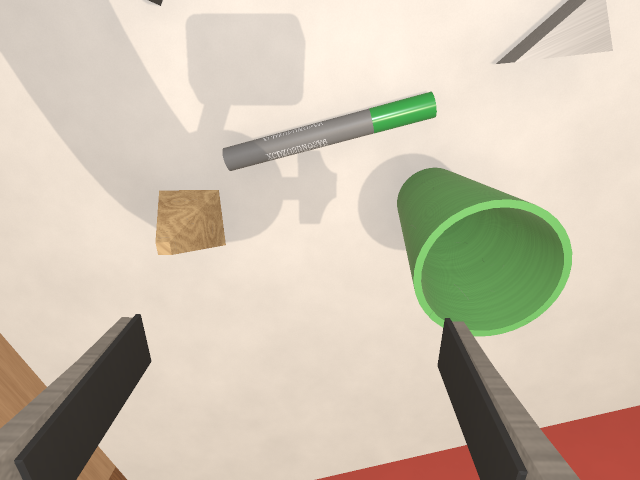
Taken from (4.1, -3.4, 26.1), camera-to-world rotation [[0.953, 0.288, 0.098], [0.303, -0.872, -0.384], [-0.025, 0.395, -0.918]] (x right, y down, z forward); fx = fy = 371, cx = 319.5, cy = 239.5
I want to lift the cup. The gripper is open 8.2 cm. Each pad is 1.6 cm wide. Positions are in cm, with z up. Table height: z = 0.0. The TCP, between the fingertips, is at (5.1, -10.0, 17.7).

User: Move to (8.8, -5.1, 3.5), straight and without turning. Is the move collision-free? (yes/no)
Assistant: no
